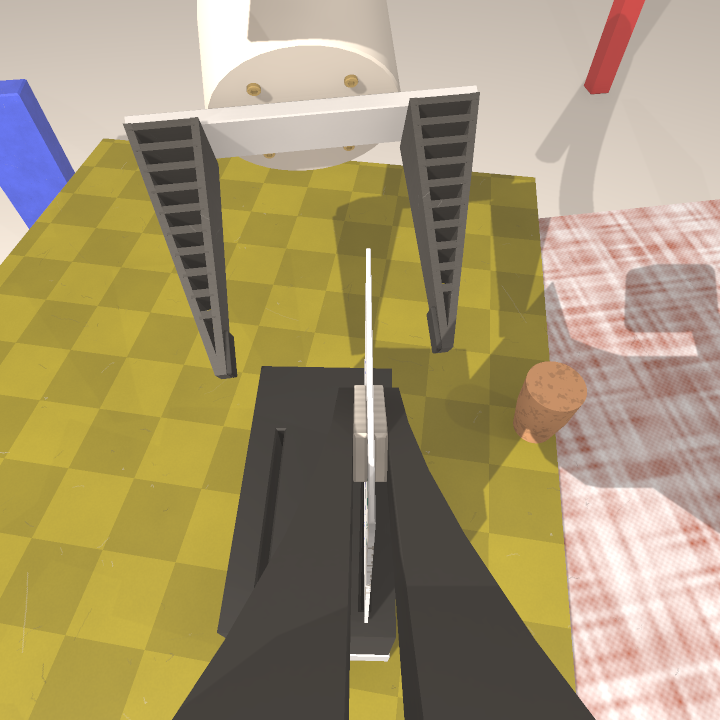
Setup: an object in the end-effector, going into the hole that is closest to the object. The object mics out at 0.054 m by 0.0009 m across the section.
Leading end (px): (365, 524)
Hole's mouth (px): (366, 511)
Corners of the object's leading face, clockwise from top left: (363, 447), (366, 447), (367, 617), (364, 617)
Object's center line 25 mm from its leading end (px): (366, 494)
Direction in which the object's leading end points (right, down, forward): [0.00, 0.58, 0.81]
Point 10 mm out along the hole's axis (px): (366, 499)
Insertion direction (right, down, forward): [0.00, 0.58, 0.81]
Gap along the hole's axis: 1 mm
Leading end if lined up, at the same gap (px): (366, 509)
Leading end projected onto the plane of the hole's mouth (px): (365, 525)

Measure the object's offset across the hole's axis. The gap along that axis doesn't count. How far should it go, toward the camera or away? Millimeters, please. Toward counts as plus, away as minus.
-4 mm

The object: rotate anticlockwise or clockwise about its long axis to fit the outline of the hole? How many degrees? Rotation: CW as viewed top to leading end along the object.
1.3° clockwise
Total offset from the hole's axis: 4 mm
